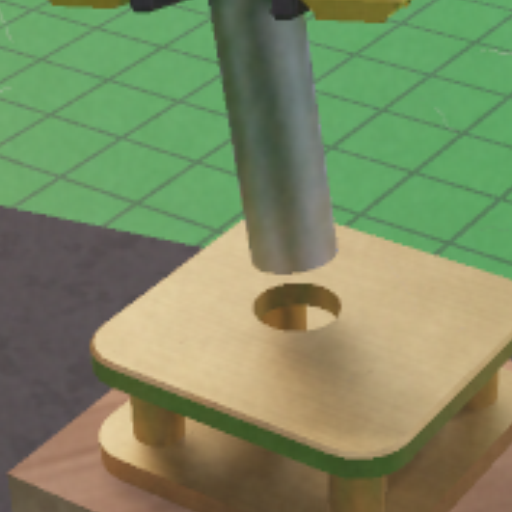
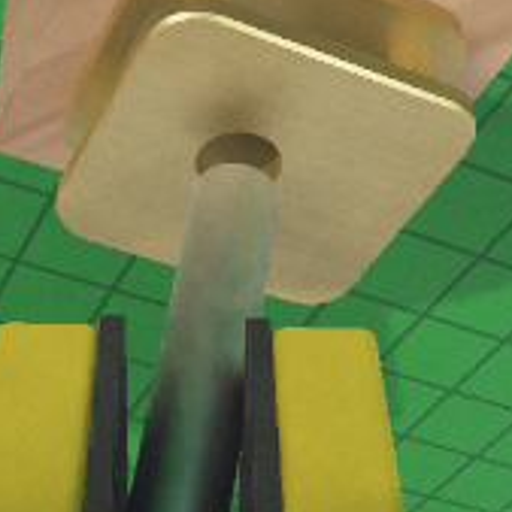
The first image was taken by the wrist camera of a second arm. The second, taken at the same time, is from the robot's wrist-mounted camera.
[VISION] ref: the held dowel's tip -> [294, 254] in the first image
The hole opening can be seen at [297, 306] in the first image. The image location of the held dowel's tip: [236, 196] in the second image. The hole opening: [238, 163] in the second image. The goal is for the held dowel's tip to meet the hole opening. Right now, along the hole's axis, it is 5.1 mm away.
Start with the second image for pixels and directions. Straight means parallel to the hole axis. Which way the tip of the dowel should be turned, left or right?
It should be turned to the left.
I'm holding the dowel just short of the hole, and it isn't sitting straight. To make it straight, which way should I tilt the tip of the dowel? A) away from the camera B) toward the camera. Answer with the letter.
B
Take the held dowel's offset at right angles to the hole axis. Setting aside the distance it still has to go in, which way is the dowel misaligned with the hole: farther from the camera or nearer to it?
Nearer
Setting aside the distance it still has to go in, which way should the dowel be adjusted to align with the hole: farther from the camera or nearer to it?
Farther
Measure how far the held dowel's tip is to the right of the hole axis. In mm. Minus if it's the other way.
0
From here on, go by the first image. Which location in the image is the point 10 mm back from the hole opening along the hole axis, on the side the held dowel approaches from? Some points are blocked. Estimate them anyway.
[294, 214]
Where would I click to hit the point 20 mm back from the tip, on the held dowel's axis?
[263, 49]
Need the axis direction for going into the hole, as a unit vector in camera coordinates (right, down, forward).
[0.03, 0.82, 0.57]
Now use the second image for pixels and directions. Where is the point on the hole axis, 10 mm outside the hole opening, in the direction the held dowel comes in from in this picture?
[239, 244]
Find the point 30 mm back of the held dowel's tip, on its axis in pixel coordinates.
[190, 447]
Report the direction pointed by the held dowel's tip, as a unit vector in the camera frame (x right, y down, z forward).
[0.13, -0.80, 0.59]
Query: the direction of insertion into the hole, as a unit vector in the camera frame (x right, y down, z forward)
[0.00, -0.86, 0.52]
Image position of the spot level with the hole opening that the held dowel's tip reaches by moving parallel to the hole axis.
[236, 156]
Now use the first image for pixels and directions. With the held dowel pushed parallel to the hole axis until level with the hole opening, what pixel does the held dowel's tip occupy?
[295, 301]
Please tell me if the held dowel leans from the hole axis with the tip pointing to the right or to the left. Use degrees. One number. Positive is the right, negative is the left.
7
